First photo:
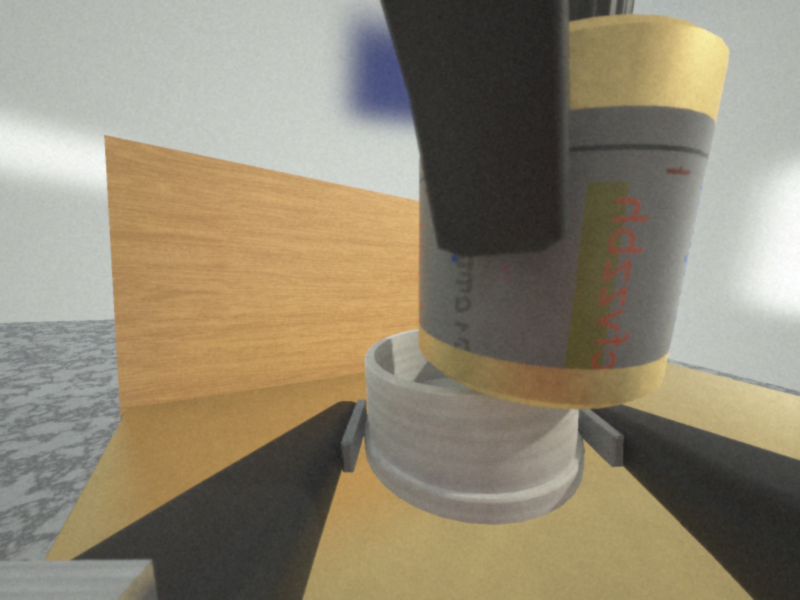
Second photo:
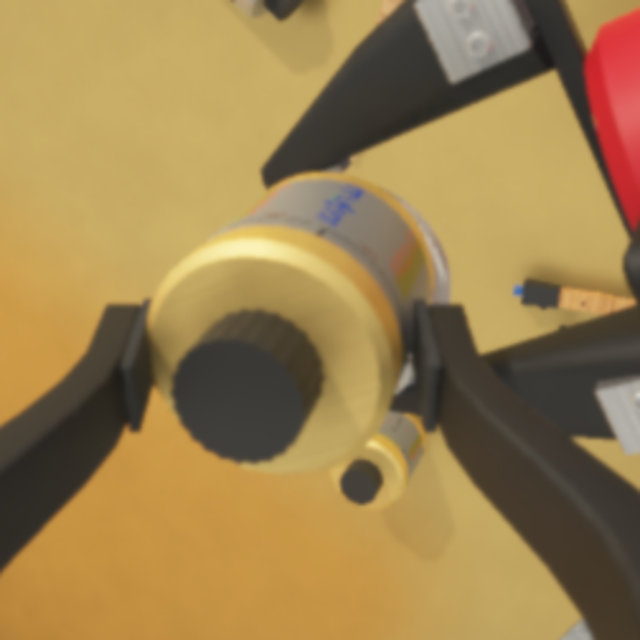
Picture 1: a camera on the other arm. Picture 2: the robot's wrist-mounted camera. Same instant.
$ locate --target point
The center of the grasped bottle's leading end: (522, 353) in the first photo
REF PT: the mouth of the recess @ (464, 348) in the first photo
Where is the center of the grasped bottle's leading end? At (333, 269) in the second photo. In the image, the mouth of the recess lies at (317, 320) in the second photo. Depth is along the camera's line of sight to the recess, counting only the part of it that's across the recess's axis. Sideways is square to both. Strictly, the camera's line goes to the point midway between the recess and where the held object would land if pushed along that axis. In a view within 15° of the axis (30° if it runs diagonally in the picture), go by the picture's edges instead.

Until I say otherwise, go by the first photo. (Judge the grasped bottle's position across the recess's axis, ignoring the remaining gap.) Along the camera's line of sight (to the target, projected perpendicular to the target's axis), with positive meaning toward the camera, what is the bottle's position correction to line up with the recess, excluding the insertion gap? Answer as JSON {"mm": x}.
{"mm": -7.7}

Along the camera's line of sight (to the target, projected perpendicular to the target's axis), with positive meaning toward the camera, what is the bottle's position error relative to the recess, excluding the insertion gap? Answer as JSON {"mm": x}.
{"mm": 7.7}

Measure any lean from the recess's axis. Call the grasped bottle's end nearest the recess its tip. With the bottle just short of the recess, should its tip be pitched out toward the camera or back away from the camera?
Out toward the camera

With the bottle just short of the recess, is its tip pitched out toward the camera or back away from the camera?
Back away from the camera

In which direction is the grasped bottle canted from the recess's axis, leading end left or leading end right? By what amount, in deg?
left, 3 deg

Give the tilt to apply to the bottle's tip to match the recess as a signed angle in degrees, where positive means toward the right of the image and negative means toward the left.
+3°

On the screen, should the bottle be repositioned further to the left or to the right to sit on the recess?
It should be repositioned further to the left.
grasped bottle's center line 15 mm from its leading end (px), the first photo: (528, 285)
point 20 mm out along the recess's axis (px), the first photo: (463, 270)
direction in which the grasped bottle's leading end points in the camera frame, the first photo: [0.01, 0.98, 0.22]
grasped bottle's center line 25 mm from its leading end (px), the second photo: (301, 313)
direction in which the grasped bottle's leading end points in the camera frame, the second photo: [0.28, -0.34, 0.90]
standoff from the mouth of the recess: 2.0 mm
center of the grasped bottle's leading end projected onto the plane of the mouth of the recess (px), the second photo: (336, 265)
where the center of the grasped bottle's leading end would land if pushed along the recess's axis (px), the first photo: (522, 362)
